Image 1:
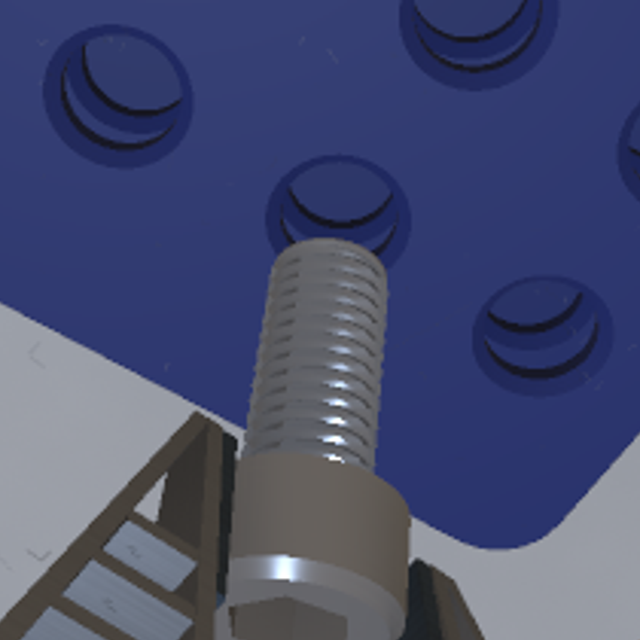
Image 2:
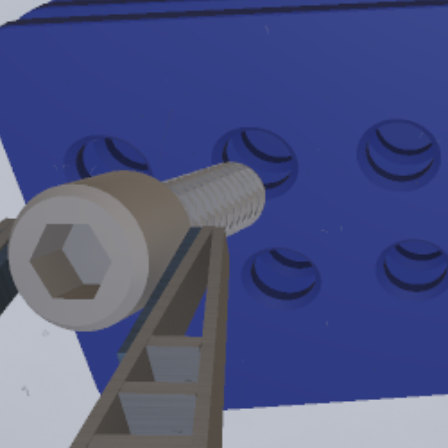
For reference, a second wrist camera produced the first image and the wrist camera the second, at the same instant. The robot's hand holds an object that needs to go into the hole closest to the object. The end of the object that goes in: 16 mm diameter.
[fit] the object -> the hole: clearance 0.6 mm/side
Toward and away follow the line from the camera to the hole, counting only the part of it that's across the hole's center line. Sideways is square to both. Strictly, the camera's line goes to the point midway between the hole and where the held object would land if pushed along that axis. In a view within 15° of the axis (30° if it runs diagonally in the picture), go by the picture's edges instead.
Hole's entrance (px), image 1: (338, 222)
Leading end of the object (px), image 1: (330, 274)
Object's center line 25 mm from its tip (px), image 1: (311, 431)
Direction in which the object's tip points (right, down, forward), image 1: [0.10, -0.73, 0.67]
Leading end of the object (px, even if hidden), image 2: (234, 194)
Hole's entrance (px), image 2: (255, 164)
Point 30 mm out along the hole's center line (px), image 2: (210, 234)
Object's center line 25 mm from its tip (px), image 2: (166, 222)
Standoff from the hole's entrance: 15.3 mm
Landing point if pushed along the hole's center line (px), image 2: (255, 161)
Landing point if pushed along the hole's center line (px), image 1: (333, 225)

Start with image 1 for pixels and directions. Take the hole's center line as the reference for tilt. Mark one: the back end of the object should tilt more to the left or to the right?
right

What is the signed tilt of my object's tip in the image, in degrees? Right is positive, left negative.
2.0°

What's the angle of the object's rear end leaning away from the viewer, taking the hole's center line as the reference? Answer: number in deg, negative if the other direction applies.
21.5

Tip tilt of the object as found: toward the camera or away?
As found, the tip is tilted 21.5° toward the camera.

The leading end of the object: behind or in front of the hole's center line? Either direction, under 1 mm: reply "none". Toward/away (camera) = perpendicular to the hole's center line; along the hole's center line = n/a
none

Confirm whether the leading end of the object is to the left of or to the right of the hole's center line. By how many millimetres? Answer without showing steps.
0.6 mm left

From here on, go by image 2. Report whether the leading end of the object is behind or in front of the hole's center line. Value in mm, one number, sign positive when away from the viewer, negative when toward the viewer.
-0.8

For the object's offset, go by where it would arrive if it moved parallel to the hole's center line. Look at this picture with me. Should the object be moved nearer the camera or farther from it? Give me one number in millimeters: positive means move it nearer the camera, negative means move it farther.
-0.8 mm
